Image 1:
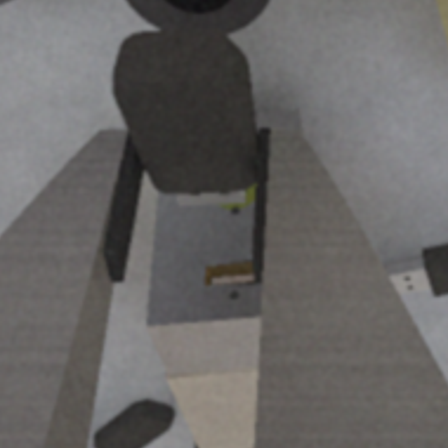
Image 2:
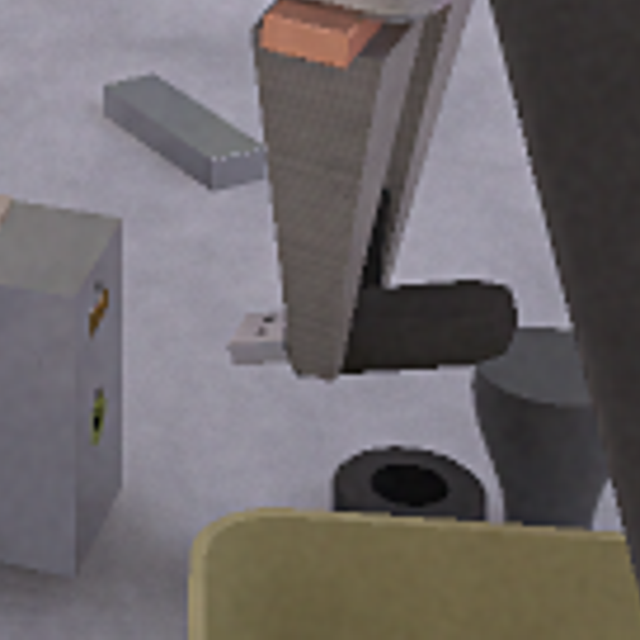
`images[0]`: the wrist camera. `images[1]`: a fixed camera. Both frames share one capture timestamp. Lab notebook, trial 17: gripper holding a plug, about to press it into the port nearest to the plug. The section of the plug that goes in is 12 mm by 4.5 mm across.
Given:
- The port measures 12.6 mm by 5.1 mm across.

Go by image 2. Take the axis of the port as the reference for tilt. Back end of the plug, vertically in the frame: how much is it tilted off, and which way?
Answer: 13°, up
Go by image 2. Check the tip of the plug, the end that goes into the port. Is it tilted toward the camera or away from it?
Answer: Away from it
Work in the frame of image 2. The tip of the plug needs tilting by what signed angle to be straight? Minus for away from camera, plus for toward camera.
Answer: +12°
